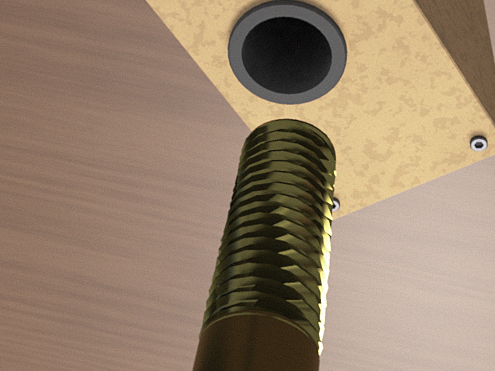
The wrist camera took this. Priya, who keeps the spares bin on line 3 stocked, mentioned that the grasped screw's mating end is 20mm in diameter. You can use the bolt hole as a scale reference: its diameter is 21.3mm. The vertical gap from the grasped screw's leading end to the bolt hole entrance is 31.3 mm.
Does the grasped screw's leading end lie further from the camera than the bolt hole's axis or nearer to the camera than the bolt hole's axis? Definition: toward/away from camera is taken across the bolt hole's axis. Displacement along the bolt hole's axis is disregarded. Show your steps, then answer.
Tip at (289, 154), bolt hole at (286, 56)
Gap along the axis ≈ 31.3 mm
Pushed straight in, it lands at (302, 72)
Its miss has a component of 13.5 px further from the camera
Scale that way ≈ 3.6 px/mm
Offset = 13.5 / 3.6 = 3.8 mm
Final answer: Further

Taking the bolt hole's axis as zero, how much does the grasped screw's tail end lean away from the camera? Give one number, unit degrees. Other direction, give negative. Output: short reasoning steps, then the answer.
If it were straight, the grasped screw would be seen about 39° from end-on
It's seen about 39° from end-on
Its tail end leans 39 - 39 = 0°
Final answer: 0

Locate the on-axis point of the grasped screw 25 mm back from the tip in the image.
(276, 238)

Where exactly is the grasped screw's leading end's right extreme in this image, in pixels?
(333, 162)

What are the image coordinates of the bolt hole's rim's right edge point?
(331, 64)

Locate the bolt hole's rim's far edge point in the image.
(280, 93)

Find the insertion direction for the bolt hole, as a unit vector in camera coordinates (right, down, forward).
[0.16, -0.58, 0.80]

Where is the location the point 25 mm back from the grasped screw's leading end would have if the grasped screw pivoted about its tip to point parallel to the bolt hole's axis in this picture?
(276, 238)
